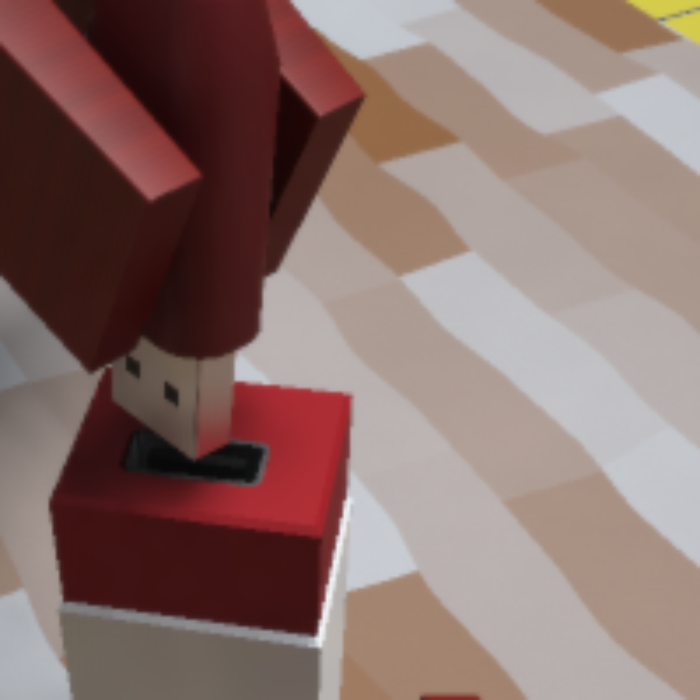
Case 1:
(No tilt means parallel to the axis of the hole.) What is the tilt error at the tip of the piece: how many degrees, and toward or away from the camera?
3° toward the camera
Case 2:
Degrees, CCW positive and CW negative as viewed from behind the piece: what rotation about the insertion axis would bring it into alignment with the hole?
37°
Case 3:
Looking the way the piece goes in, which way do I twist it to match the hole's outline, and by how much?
Counterclockwise, 37°
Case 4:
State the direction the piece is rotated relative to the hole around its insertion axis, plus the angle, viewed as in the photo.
clockwise, 37°
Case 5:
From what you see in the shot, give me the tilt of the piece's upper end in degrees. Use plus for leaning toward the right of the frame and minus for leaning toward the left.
4°
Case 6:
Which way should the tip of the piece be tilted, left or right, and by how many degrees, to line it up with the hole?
Right, 4 degrees
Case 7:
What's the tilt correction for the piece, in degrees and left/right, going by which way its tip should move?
4° right
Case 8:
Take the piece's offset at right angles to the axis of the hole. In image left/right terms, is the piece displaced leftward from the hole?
Yes
